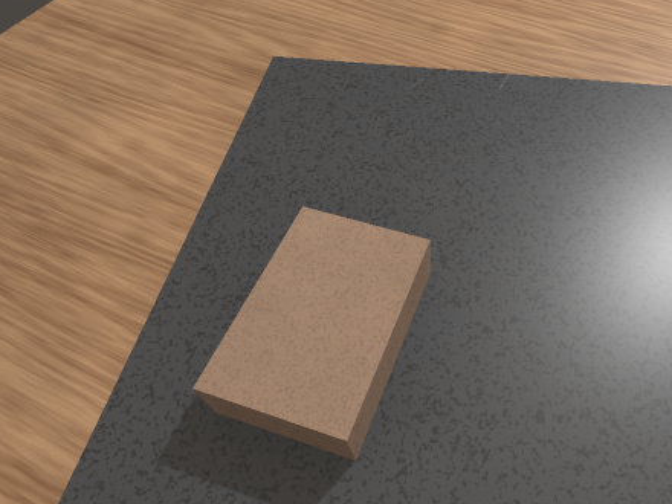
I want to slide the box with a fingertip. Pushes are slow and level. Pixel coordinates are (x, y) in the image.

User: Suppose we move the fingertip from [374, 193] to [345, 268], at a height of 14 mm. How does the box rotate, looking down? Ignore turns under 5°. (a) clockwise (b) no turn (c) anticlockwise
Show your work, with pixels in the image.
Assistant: In the image, it goes mostly down.
The center of mass is at [326, 322].
The push's line passes through the center of mass.
Pushing down, through the center of mass, slides it with almost no turn.
Answer: b
